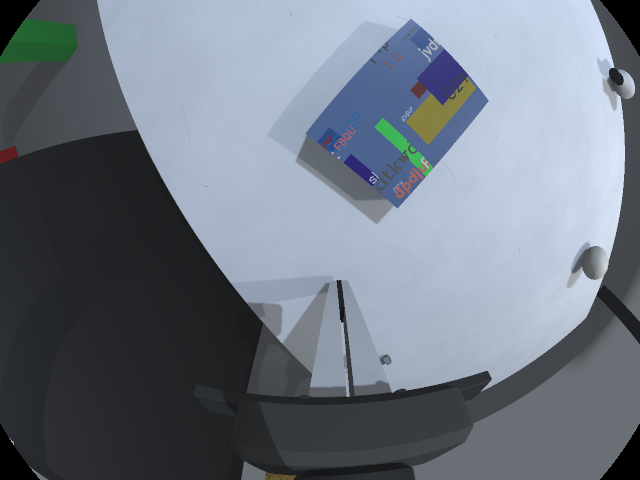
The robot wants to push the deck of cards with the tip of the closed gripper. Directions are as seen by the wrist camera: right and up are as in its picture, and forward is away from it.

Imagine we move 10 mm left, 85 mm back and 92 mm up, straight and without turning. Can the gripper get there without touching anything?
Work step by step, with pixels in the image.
Path of the gripper's tip: (338, 287) to (328, 77)
Height above the table: 7 mm to 42 mm
Nothing is in the way.
Answer: Yes
